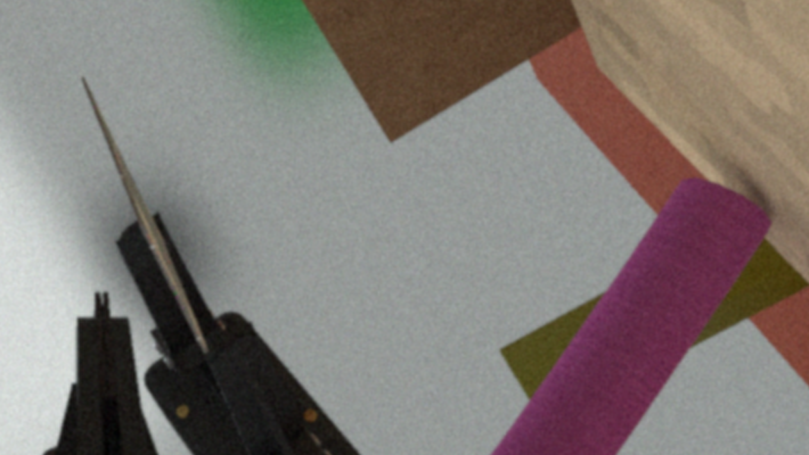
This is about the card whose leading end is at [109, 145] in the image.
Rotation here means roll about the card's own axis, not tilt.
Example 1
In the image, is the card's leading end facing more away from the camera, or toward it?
Toward
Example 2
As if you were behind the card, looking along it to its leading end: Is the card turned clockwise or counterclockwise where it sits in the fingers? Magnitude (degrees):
Counterclockwise, 14.3°
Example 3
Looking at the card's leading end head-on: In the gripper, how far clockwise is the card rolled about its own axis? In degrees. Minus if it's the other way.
+14.3
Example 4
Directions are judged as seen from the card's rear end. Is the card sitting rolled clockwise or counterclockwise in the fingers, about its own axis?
Counterclockwise
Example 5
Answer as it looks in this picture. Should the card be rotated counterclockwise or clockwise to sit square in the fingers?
Counterclockwise
